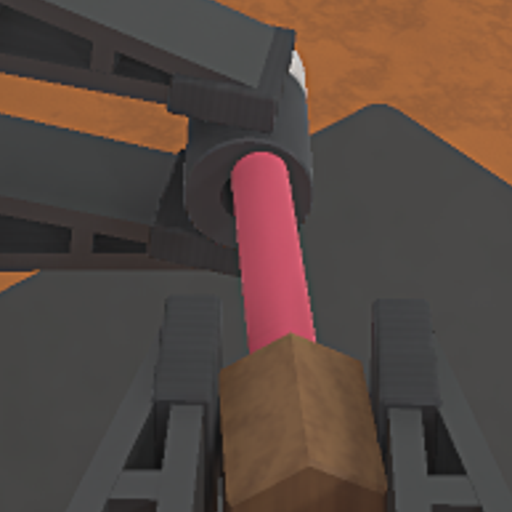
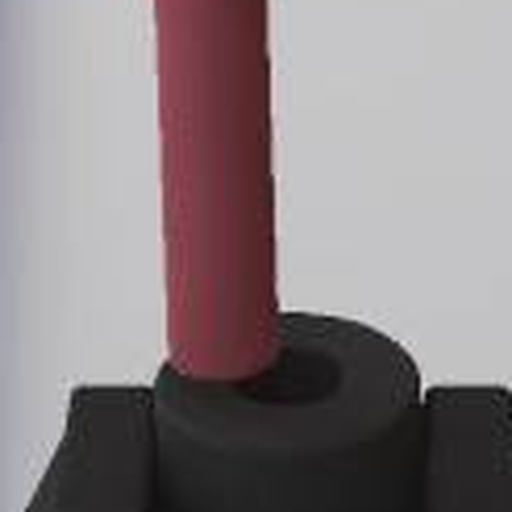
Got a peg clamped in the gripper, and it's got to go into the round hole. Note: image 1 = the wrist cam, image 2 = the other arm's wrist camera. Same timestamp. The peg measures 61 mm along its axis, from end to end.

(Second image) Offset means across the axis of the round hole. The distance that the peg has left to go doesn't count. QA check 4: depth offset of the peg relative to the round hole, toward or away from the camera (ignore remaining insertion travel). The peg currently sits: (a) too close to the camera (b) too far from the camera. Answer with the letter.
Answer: b
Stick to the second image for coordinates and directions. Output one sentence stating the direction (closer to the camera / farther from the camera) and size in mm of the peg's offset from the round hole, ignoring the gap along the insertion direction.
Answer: The peg is 1.1 mm farther from the camera.
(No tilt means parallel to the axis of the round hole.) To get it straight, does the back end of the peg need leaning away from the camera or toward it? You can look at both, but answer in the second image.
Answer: Toward the camera
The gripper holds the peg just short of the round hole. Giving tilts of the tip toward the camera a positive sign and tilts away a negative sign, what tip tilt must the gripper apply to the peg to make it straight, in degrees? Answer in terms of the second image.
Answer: -3.9°
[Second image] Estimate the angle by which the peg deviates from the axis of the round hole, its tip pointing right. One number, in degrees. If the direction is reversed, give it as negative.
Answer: 0.4
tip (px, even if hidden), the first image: (259, 173)
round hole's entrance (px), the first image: (248, 196)
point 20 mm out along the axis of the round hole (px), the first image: (249, 289)
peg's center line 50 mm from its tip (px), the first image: (295, 446)
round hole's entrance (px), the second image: (287, 375)
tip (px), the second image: (224, 360)
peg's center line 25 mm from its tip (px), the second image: (211, 22)
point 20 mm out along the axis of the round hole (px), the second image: (280, 111)
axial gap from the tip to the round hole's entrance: 0.8 mm
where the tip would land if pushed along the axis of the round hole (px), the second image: (224, 370)
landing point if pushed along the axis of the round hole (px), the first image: (259, 170)
